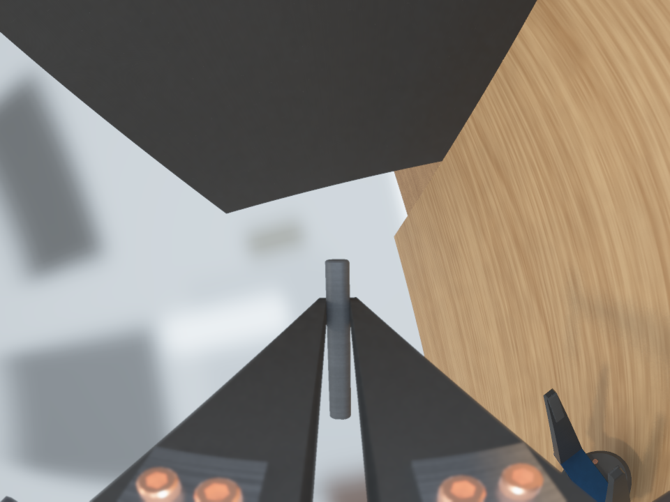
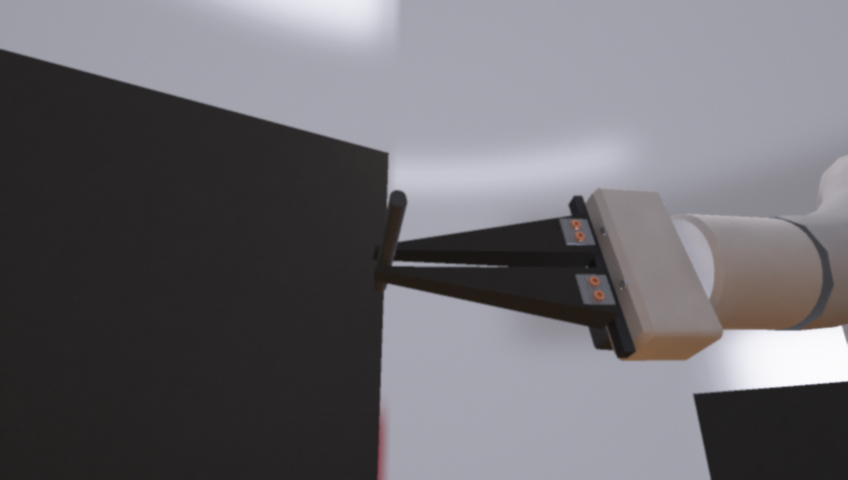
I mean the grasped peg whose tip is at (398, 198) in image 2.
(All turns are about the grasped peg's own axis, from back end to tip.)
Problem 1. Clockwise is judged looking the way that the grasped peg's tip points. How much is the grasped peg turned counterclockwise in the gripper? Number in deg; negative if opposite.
-5.4
